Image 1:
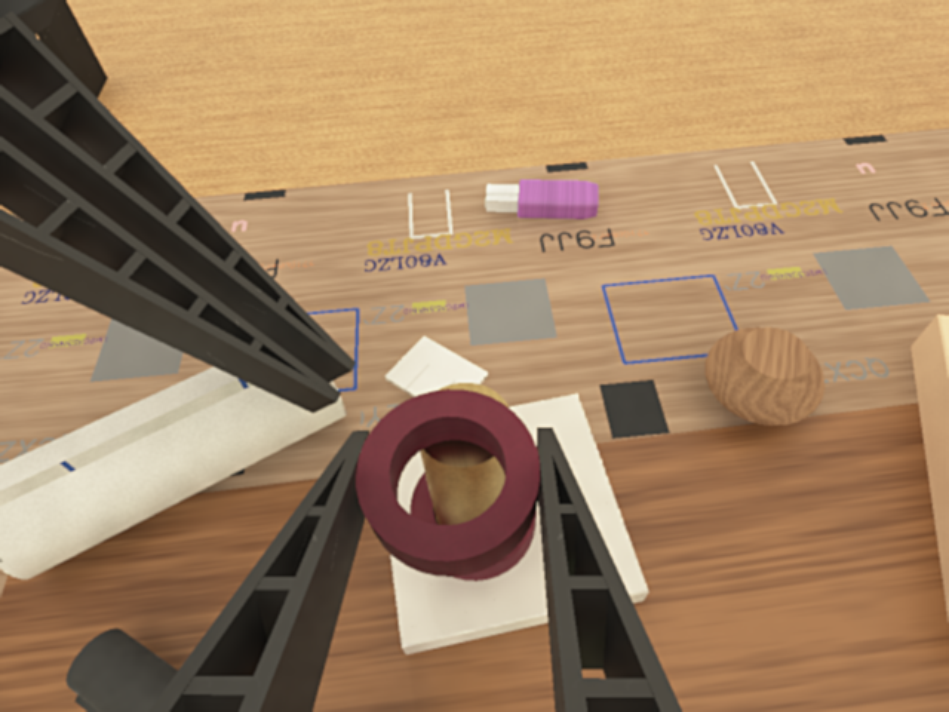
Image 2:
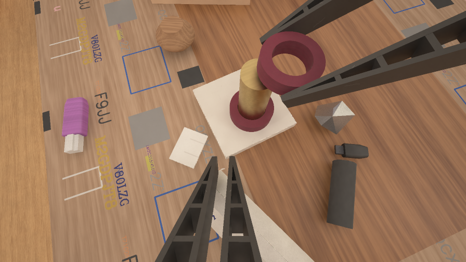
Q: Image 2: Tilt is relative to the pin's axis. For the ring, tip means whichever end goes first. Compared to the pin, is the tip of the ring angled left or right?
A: Left.

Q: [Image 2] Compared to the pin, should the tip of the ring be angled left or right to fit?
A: Right.

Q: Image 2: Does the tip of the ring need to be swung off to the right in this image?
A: Yes.

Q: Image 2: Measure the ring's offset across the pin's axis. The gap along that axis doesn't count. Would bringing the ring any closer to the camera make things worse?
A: No

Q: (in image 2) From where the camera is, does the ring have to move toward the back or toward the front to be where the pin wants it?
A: front

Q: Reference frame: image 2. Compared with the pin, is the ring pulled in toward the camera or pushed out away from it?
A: Pushed out

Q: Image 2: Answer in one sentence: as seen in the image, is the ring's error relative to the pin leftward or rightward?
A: Its error is rightward.

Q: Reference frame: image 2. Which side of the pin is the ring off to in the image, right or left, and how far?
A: Right, 15.8 mm

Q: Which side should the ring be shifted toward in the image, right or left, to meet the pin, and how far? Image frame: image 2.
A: Left, 15.8 mm
